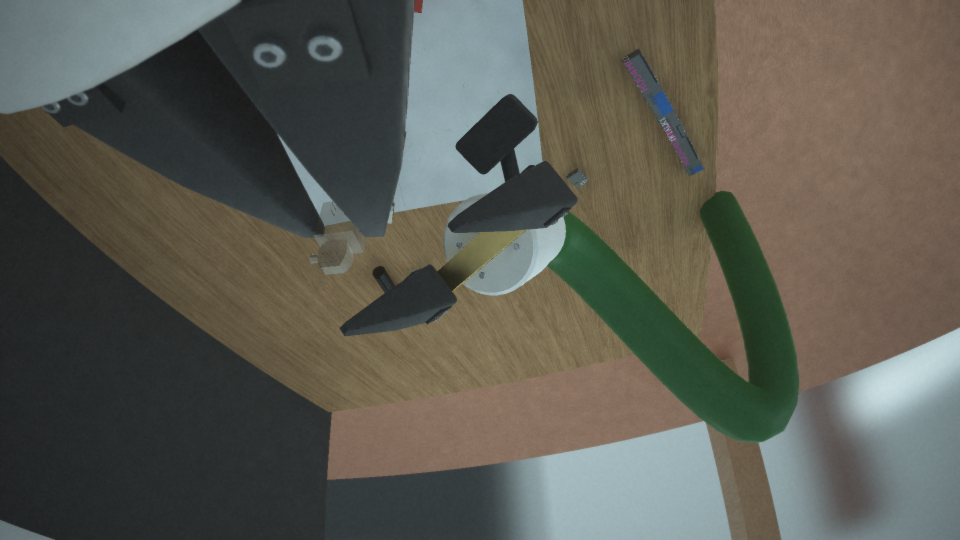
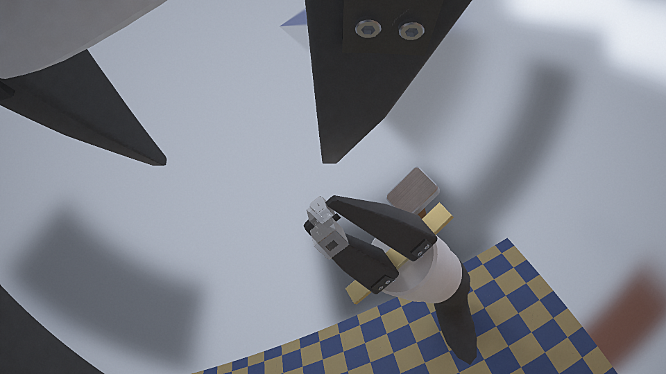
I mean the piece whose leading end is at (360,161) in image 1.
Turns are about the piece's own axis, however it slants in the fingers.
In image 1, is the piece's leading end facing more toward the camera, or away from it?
Away

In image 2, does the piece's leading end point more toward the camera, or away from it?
Toward

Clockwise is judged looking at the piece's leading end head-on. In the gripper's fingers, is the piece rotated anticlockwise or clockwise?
Clockwise

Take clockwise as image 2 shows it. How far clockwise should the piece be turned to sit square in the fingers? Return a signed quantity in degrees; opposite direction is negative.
-8
